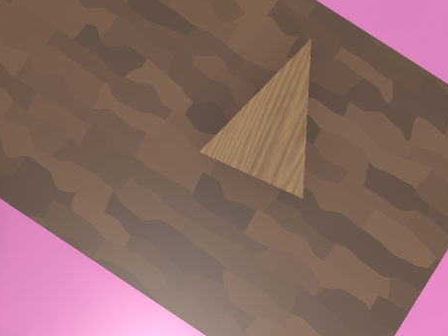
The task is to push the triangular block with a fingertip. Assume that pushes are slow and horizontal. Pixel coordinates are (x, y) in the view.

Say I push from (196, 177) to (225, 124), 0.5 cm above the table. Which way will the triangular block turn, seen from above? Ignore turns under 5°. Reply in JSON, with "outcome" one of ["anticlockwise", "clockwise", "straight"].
{"outcome": "clockwise"}
